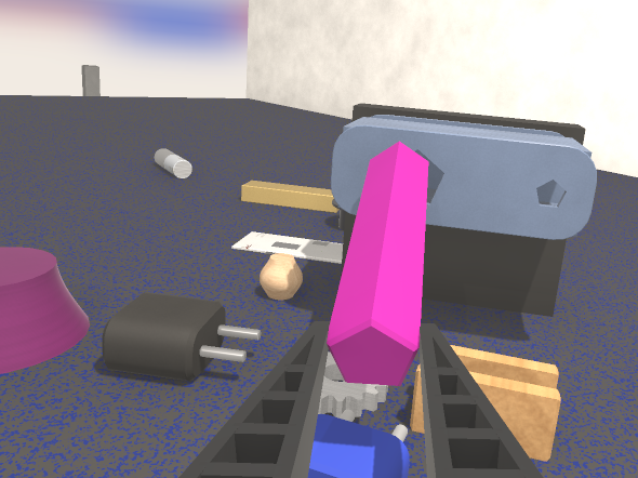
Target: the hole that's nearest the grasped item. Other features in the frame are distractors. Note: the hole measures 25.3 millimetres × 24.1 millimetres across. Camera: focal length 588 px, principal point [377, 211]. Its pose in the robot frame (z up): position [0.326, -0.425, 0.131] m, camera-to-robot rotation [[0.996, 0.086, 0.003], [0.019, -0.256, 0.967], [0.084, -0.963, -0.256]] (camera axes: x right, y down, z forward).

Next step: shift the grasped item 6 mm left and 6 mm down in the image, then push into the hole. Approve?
No. That move goes the wrong way. Tilt the grasped item's back end 2.8 degrees left and 16.7 degrees up in the image, pivoting on its tip. Turn it 3.5 degrees clockwise, as seen from its back end. Move the grasped item 6 mm right and 6 mm down in the image. Then slide it straight in.

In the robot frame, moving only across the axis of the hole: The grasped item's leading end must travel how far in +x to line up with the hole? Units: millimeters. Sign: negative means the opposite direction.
+7

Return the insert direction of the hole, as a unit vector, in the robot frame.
[0.13, 0.99, 0.00]

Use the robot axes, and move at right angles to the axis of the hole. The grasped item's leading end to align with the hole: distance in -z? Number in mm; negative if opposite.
+5

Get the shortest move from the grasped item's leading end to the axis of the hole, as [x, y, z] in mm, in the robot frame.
[6.7, -0.9, -5.1]

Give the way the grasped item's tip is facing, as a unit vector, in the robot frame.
[0.05, 0.96, 0.28]

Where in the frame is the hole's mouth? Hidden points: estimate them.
[414, 179]

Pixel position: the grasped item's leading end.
[399, 167]

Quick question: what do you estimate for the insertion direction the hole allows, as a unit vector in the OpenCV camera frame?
[0.15, -0.24, 0.96]

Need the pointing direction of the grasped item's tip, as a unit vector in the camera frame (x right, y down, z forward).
[0.10, -0.51, 0.85]

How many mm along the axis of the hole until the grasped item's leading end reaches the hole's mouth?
Unclear from nearly end-on: roughly 0 to 9 mm. A look from the side would help.

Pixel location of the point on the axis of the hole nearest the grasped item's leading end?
[413, 181]

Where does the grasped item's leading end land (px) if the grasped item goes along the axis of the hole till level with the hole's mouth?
[400, 166]
